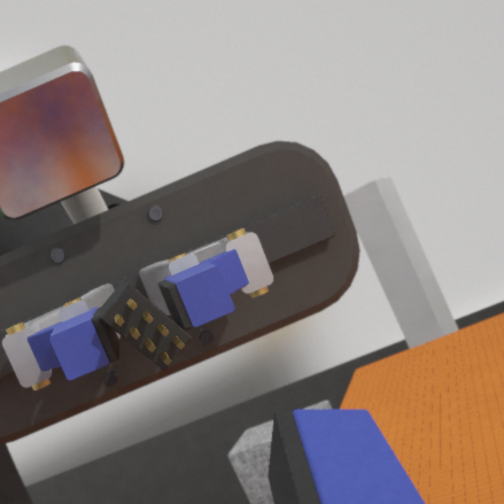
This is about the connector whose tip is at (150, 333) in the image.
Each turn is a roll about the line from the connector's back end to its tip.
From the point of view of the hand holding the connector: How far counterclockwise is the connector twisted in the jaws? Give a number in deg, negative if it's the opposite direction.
-27
